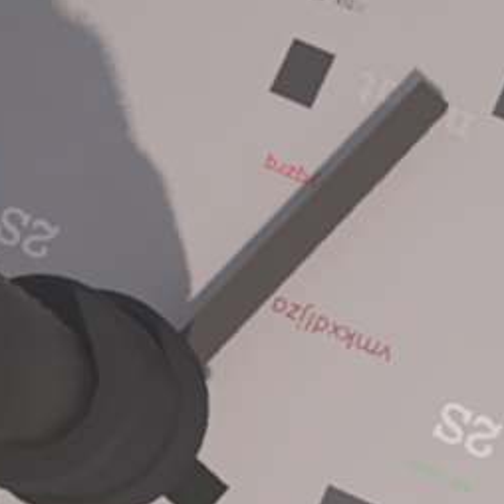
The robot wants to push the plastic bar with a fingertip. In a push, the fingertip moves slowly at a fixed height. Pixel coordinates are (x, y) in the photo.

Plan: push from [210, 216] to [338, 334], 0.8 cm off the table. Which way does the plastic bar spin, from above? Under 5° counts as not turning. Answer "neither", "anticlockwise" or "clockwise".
anticlockwise
